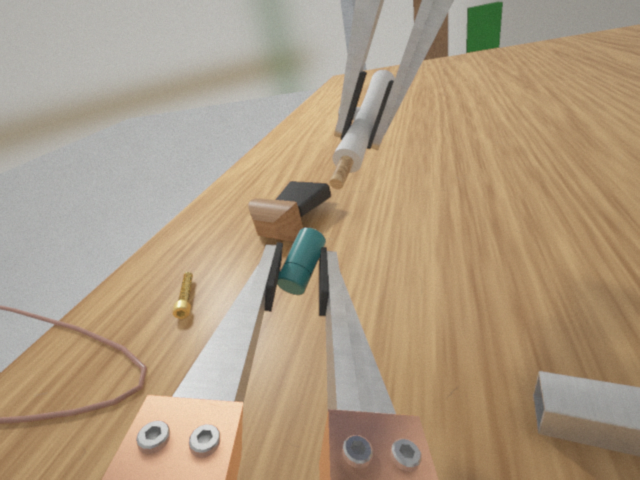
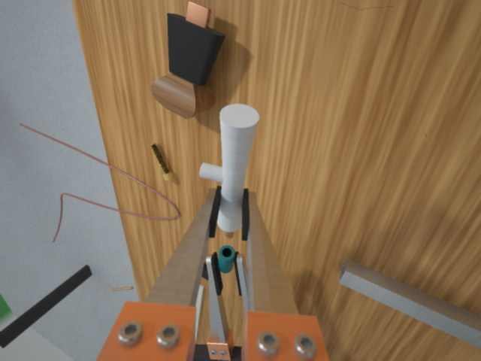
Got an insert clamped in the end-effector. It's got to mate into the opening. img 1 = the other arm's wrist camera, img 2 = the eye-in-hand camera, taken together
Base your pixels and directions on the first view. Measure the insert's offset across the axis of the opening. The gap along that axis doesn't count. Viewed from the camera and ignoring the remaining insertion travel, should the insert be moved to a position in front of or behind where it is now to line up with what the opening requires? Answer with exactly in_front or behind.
behind
